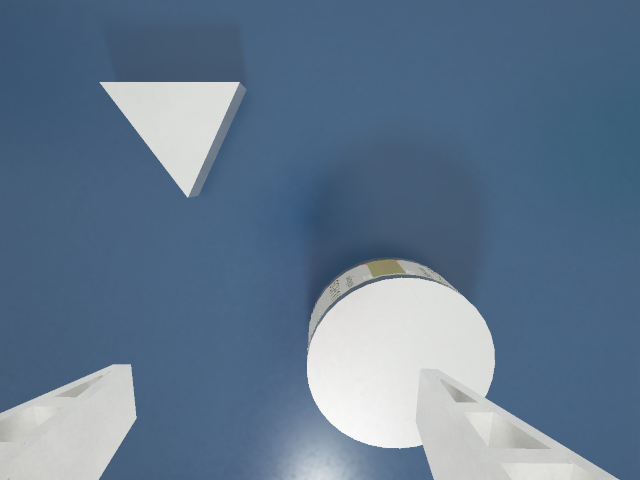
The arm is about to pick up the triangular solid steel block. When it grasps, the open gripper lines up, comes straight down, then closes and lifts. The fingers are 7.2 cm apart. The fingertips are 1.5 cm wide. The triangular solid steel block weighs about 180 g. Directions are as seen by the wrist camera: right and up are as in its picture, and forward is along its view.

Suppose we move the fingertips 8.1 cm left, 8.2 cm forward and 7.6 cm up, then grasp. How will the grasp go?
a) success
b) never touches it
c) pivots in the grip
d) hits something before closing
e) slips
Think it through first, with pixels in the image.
Open fingertips: (57, 162) and (205, 165)
Their height above the table: 0.3 cm
Way in: a finger hits the triangular solid steel block at (207, 154).
Answer: d

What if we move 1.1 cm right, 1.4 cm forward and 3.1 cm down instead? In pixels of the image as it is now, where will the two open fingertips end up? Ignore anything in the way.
(198, 476) and (442, 479)

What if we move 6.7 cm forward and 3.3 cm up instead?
(213, 251) and (375, 254)
